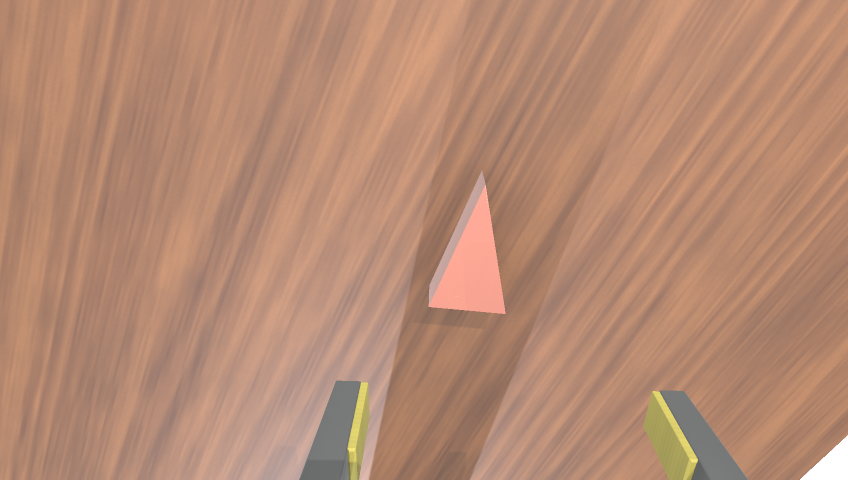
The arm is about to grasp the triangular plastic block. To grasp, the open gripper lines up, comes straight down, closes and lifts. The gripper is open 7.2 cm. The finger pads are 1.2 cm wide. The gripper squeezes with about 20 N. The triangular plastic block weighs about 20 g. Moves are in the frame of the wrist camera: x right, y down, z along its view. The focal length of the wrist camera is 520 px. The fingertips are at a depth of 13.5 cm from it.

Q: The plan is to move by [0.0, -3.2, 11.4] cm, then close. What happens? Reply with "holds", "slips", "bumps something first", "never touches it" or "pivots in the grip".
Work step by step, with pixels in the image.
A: Open fingertips: [394, 260] and [544, 264]
Their height above the table: 0.5 cm
Way in: clear.
The fingers overlap it by 1.5 cm from their tips.
Width at the pads: 2.8 cm
Once gripped, the pads press on it about 15° from head-on.
Weight: about 20 g
Center of mass: [471, 261], 0.3 cm horizontally from the middle of where it's gripped
The pads can hold that.
Answer: holds

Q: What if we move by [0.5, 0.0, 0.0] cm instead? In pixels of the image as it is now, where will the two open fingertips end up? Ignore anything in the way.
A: [388, 400] and [667, 408]

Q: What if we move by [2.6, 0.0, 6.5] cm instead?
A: [454, 348] and [642, 353]

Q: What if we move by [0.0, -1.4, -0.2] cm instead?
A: [368, 346] and [650, 354]
